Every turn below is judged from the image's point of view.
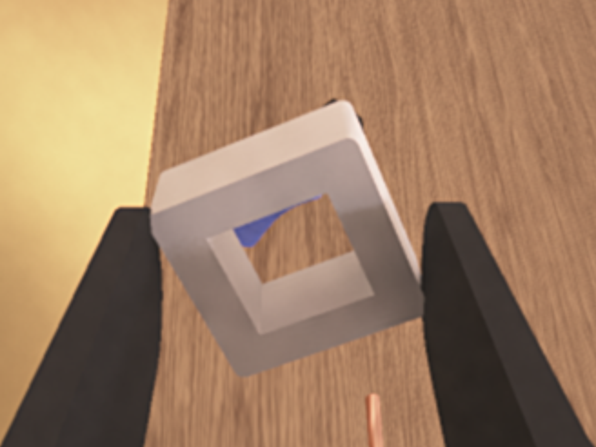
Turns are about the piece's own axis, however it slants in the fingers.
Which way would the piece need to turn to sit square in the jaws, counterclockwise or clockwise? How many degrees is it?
clockwise, 23°
